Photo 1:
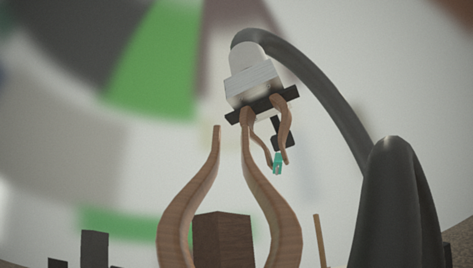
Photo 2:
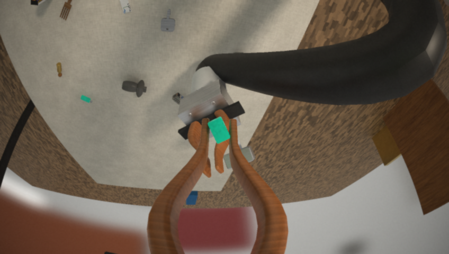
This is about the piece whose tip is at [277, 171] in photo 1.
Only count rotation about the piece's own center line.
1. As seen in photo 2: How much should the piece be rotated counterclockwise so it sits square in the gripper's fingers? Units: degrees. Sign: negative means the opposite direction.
-27
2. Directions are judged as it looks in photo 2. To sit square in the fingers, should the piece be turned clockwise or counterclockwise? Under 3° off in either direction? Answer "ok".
Clockwise
